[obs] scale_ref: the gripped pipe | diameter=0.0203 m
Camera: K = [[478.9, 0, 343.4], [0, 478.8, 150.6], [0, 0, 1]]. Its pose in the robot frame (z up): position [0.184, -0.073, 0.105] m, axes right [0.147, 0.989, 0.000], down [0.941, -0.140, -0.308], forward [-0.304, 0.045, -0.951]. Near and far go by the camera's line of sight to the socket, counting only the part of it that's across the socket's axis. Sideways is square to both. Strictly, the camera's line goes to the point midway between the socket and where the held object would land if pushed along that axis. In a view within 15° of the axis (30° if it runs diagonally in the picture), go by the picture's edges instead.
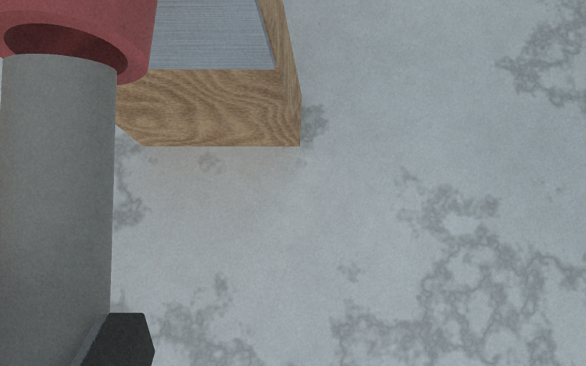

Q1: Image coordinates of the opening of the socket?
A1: (69, 53)
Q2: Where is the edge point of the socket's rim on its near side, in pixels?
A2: (74, 28)
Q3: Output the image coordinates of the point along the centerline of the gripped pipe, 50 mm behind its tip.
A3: (53, 316)
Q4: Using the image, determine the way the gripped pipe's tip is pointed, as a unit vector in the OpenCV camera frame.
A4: [-0.01, -1.00, 0.09]
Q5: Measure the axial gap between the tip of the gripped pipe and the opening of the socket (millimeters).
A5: 4.0 mm
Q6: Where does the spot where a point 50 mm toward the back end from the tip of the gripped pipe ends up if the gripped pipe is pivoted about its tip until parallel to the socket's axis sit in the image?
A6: (10, 325)
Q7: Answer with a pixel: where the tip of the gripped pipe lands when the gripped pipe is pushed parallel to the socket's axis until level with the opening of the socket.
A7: (66, 51)
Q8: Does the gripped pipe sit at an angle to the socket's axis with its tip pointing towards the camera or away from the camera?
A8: Towards
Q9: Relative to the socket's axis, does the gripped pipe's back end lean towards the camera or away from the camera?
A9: Away
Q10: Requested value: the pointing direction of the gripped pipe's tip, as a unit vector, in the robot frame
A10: [-0.97, 0.13, 0.22]
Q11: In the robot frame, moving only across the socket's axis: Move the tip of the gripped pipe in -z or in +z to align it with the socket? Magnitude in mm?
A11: -z, 1.1 mm
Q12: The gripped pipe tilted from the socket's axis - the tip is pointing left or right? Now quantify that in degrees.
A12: Left, 8°
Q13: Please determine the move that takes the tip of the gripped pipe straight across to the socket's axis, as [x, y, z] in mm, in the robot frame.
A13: [0.0, 0.0, -1.1]
